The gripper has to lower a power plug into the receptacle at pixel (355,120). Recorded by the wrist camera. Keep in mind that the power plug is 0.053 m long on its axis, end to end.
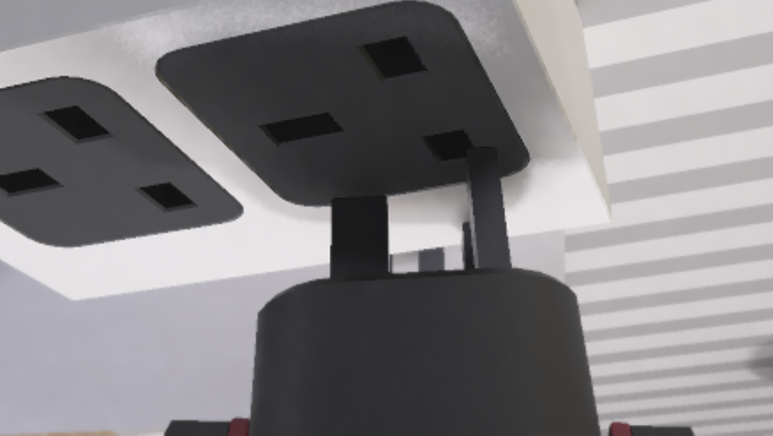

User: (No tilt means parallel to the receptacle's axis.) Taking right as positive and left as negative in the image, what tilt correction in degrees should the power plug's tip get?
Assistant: 3°
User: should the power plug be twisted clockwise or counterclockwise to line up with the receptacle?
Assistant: counterclockwise
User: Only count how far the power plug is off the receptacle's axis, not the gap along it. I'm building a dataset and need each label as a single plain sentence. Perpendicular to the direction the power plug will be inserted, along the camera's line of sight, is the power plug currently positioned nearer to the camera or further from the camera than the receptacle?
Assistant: It is positioned further from the camera.
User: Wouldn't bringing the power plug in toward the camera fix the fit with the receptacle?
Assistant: Yes
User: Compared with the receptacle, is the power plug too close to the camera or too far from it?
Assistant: Too far
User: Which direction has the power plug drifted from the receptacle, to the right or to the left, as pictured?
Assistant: It has drifted to the right.
